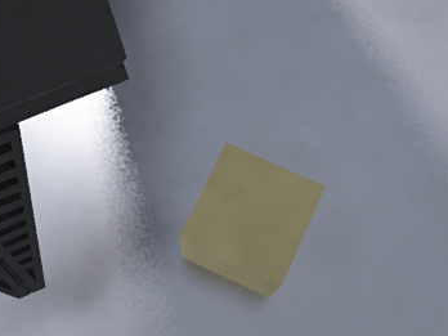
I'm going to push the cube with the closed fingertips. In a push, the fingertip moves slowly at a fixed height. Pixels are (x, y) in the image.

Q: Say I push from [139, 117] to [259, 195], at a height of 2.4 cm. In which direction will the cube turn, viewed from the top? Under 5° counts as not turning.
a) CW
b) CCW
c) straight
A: a
